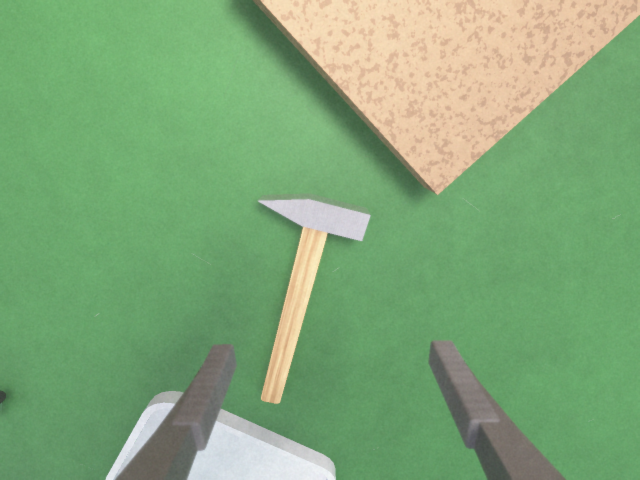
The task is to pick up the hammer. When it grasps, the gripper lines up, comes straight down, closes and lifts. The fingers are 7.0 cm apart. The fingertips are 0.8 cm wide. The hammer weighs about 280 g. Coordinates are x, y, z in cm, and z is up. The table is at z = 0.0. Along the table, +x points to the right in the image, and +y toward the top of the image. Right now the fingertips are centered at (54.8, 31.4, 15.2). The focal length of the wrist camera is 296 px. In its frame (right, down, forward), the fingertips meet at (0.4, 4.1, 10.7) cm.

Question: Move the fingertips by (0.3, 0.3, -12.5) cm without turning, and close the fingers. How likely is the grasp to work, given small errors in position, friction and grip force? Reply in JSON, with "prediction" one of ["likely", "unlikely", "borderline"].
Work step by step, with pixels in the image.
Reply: Open fingertips: (286, 235) and (379, 232)
Their height above the table: 2.7 cm
Way in: clear.
Between the pads: nothing. They close 0.5 cm short of it.
Answer: {"prediction": "unlikely"}

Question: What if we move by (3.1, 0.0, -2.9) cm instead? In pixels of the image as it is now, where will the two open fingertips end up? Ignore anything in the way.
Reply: (320, 310) and (475, 307)

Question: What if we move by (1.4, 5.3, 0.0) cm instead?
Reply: (265, 213) and (500, 206)

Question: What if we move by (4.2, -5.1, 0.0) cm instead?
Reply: (346, 453) and (515, 452)

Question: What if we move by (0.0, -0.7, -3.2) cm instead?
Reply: (256, 319) and (404, 316)

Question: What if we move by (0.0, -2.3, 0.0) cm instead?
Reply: (242, 401) and (422, 399)

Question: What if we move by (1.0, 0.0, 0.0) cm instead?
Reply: (262, 355) and (456, 352)

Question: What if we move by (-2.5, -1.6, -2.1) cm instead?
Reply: (197, 349) and (352, 347)
